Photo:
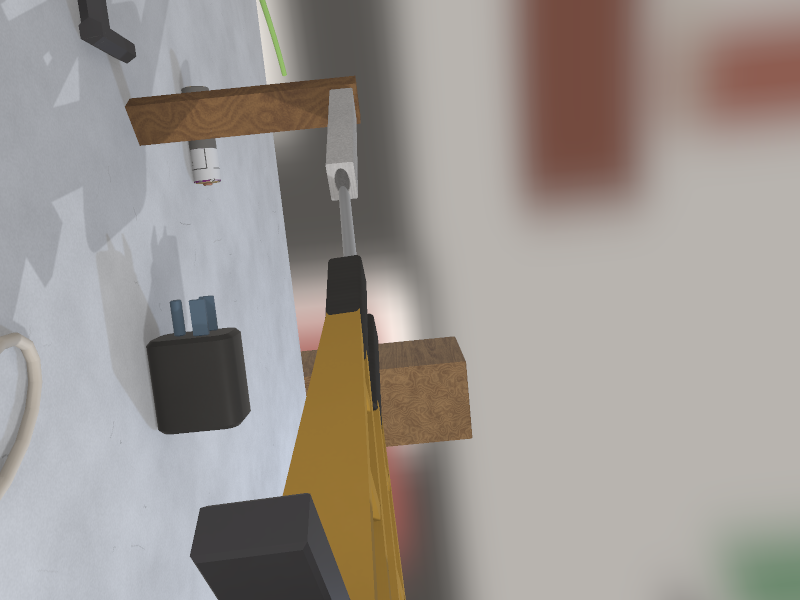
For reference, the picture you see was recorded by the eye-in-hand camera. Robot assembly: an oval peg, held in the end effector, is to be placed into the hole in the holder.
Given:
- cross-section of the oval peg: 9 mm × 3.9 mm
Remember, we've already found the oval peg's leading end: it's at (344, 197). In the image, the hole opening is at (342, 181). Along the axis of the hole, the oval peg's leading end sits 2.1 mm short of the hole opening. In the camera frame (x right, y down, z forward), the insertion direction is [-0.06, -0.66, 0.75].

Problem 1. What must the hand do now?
Tilt the oval peg's rear end 2 degrees left and 7 degrees away from the camera, pivoting on its tip. Twist it 3 degrees clockwise, as seen from its rear end. Shift the oval peg 0.9 mm left and 5.2 mm toward the camera. Then push it straight in.

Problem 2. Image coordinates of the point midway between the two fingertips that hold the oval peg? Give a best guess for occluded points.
(354, 301)

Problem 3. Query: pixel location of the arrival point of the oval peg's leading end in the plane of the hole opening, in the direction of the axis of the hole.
(344, 194)

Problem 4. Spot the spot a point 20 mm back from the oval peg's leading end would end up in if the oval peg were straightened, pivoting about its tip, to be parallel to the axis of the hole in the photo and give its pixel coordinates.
(344, 230)

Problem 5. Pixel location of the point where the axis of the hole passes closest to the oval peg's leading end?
(342, 184)
